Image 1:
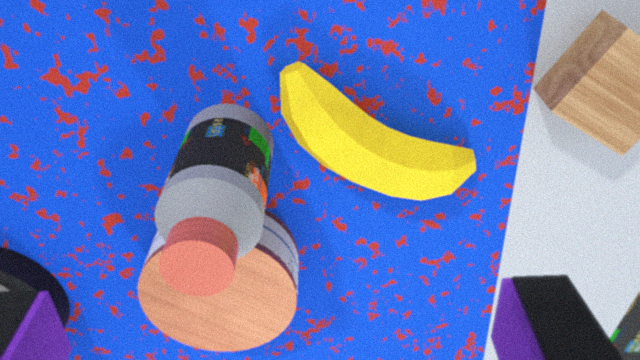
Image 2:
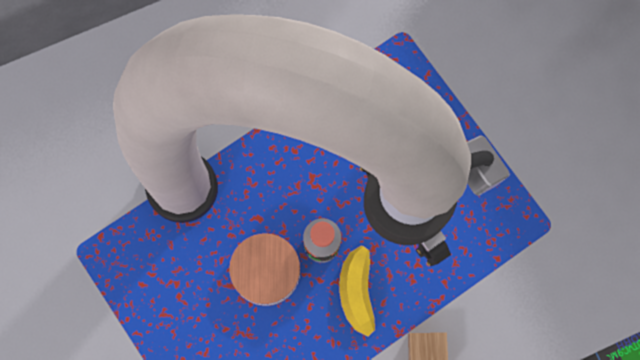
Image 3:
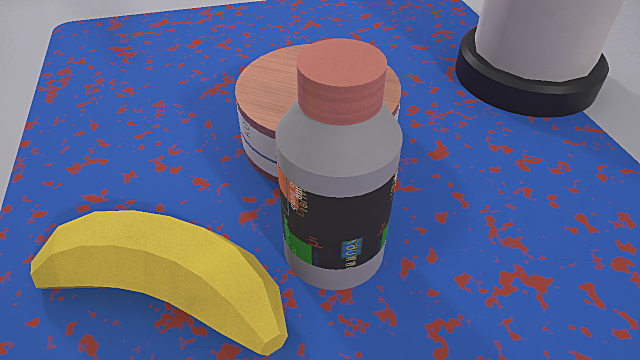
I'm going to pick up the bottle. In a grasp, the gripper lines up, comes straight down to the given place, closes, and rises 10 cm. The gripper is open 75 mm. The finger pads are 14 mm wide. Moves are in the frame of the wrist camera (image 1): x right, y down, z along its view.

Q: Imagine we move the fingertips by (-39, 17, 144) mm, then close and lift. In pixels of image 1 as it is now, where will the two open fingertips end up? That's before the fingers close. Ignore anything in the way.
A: (125, 276) and (299, 271)

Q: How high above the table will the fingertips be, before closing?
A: 73 mm

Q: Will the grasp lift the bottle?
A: No.

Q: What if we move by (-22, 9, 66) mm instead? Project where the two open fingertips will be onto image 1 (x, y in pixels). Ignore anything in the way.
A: (89, 294) and (347, 287)

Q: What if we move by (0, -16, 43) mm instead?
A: (141, 215) and (440, 205)
